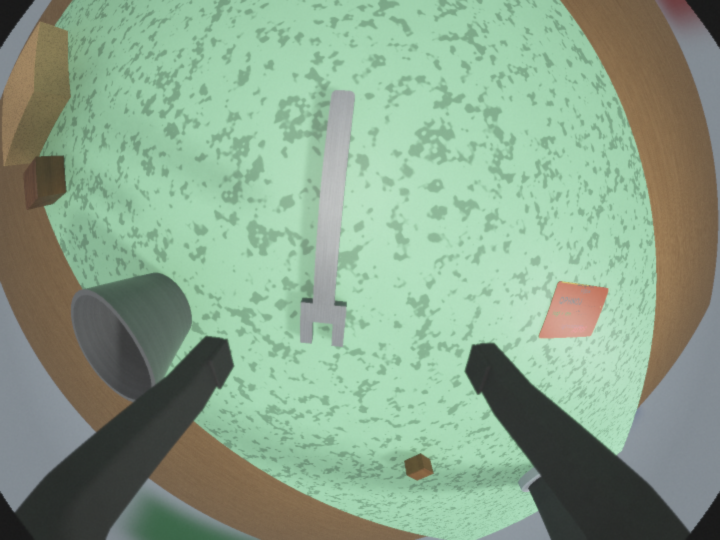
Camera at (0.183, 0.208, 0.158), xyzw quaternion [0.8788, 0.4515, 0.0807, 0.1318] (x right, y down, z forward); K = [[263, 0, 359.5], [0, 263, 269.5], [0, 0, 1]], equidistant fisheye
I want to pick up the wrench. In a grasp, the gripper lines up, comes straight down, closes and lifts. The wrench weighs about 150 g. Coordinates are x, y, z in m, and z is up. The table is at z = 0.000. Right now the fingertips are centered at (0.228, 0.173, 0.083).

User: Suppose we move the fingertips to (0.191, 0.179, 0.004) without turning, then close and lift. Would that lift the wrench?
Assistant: Yes

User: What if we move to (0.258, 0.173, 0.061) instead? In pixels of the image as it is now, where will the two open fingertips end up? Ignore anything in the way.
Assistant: (293, 369) and (473, 367)

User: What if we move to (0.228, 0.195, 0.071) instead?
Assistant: (278, 310) and (499, 312)
